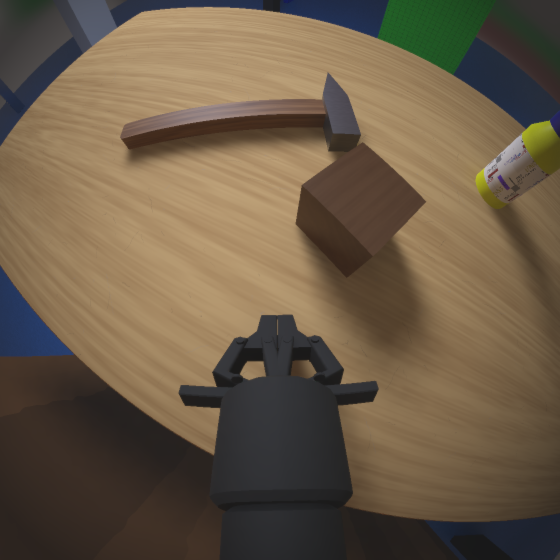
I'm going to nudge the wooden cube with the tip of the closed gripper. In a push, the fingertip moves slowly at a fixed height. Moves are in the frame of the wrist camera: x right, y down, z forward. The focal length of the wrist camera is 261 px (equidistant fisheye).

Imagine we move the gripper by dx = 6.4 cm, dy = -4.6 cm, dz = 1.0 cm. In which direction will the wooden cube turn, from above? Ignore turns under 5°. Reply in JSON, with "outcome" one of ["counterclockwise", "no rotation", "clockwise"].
{"outcome": "counterclockwise"}

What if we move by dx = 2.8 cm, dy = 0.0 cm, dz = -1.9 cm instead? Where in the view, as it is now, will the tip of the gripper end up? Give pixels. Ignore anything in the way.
(327, 326)

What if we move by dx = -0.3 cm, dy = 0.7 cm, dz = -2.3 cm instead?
(270, 339)
